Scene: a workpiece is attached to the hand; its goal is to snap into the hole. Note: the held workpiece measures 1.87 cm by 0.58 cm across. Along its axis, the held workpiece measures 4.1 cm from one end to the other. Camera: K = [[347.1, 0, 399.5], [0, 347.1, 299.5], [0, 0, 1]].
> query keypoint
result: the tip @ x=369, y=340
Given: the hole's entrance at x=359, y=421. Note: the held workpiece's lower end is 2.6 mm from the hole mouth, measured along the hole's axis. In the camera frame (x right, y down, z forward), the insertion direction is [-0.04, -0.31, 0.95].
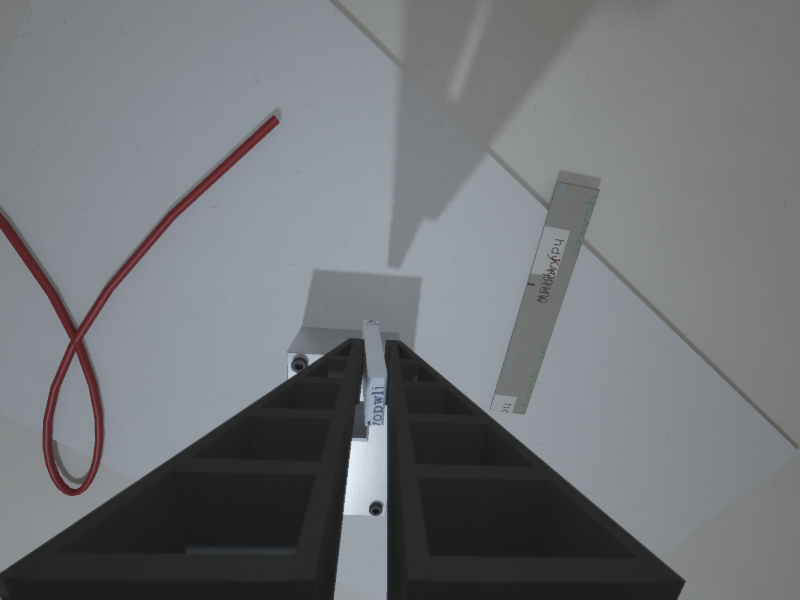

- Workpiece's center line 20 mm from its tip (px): x=371, y=366
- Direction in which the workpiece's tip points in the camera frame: [-0.13, -0.35, 0.93]
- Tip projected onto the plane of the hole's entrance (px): x=369, y=337

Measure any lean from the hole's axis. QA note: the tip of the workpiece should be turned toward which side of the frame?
Right

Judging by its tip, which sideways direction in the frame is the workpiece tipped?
Left

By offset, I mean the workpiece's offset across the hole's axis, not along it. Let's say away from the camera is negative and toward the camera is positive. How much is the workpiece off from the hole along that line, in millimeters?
+41.9 mm

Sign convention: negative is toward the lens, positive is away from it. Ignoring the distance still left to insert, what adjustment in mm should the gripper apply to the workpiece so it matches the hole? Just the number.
41.9

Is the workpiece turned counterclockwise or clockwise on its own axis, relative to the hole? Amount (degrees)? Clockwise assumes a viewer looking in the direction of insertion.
1 degree counterclockwise

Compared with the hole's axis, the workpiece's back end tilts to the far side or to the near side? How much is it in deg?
2 degrees to the far side

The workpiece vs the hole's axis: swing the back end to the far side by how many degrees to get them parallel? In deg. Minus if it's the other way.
-2
